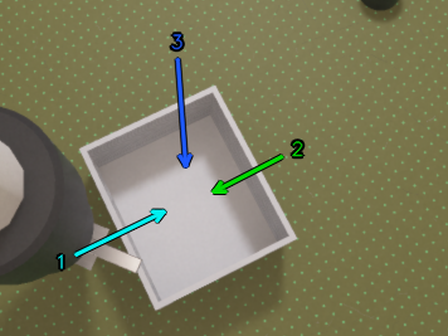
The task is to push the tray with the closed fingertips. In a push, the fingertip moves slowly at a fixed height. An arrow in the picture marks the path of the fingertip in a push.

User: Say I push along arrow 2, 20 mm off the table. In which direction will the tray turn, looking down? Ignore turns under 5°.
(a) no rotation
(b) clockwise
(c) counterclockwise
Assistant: a
